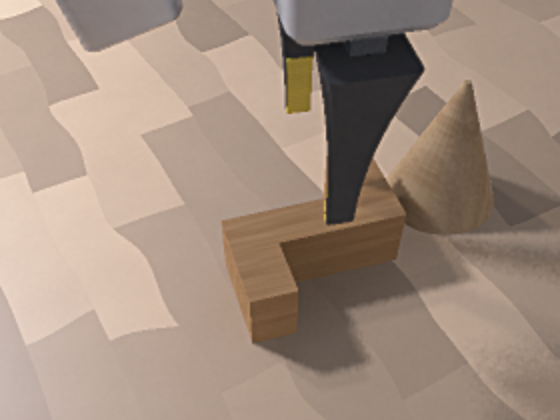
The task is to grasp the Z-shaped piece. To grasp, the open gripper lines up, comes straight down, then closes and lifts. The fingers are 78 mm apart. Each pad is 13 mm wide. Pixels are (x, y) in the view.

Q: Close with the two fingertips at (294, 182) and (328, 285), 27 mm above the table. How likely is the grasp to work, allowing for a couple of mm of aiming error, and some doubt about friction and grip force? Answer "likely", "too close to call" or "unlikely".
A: likely
